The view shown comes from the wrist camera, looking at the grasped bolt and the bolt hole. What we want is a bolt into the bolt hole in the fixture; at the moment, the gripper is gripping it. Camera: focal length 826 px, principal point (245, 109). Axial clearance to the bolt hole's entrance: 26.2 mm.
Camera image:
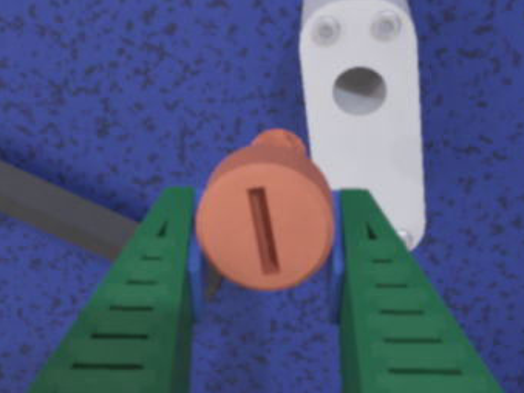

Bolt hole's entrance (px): (359, 91)
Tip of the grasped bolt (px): (277, 155)
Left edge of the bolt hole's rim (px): (332, 91)
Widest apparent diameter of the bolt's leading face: 55 px
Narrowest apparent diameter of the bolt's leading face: 52 px
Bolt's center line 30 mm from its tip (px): (264, 225)
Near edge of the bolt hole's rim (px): (360, 66)
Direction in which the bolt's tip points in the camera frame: [0.09, -0.27, 0.96]
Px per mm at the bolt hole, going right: 5.0
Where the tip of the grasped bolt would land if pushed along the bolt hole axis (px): (284, 92)
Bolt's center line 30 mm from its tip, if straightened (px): (265, 258)
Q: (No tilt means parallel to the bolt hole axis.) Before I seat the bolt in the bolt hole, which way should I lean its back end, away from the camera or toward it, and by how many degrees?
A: Away from the camera, by 10 degrees.
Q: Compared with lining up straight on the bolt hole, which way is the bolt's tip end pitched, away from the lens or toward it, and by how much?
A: Away from the lens, 10°
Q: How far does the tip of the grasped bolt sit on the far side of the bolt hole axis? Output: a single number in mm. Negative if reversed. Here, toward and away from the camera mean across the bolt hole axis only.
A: +0.4
